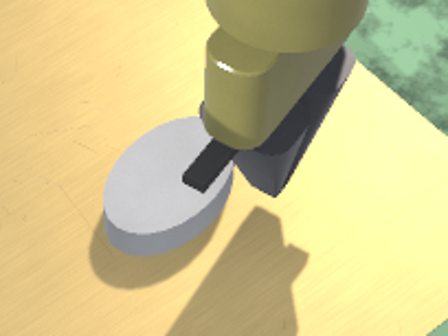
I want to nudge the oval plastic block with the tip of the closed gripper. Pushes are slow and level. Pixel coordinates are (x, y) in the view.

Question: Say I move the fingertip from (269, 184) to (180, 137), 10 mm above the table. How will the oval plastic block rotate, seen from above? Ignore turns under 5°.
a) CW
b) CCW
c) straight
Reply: b
